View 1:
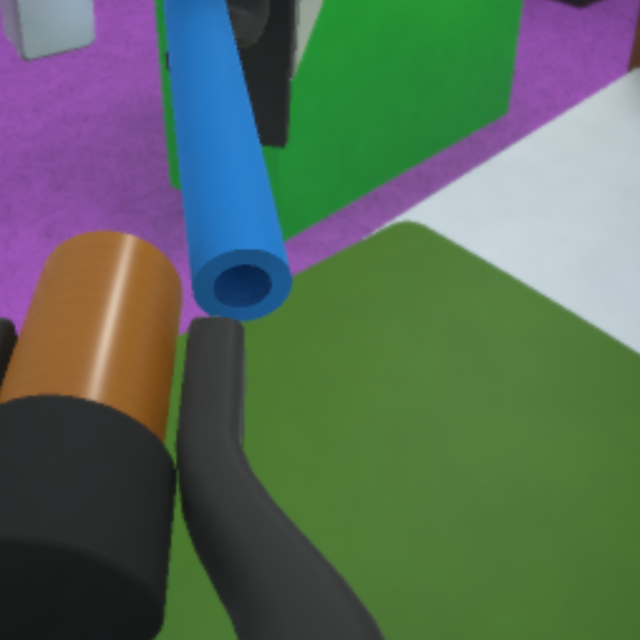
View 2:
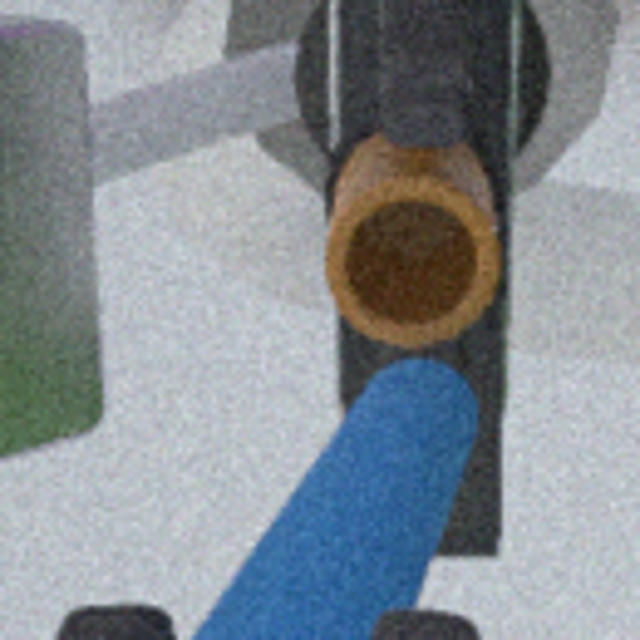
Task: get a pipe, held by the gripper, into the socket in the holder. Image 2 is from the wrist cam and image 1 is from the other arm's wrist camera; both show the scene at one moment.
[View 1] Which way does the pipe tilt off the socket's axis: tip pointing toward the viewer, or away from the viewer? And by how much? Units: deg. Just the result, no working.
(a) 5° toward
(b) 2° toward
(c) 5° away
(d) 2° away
c
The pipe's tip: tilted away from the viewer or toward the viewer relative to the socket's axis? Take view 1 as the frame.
away
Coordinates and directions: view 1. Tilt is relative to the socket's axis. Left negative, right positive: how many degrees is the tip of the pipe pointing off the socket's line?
9°
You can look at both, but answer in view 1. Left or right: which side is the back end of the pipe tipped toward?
Left
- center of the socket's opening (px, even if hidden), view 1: (111, 289)
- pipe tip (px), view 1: (242, 286)
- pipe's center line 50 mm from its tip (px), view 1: (206, 75)
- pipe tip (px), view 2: (418, 417)
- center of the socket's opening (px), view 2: (412, 264)
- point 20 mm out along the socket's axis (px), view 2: (411, 328)
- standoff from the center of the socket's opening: 1.2 mm
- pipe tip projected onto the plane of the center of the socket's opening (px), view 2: (418, 413)
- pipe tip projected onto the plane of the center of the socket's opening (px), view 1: (242, 293)
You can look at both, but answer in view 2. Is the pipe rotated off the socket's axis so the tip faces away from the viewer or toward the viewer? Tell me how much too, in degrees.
away, 8°
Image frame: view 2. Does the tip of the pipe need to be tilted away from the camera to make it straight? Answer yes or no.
no
